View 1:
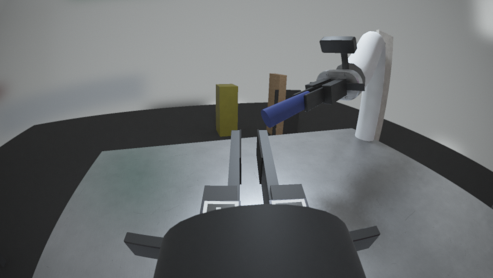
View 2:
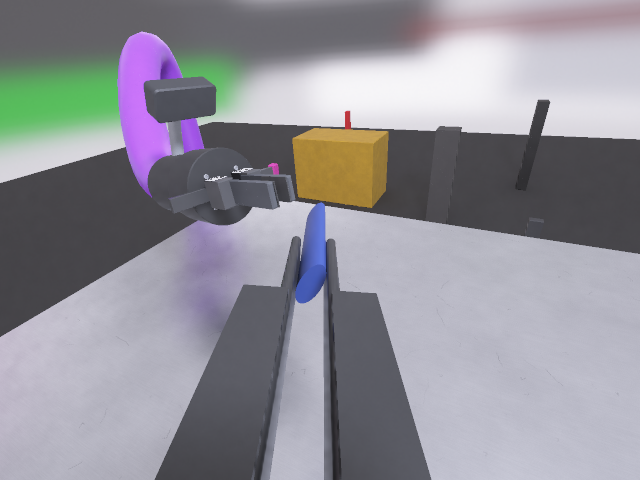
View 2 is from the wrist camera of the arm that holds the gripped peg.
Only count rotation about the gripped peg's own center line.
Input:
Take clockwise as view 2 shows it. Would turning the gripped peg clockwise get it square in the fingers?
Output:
No
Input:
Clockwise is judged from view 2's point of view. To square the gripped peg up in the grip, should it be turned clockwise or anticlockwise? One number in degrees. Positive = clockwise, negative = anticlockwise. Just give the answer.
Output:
-25
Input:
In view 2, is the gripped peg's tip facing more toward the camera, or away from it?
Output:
Away
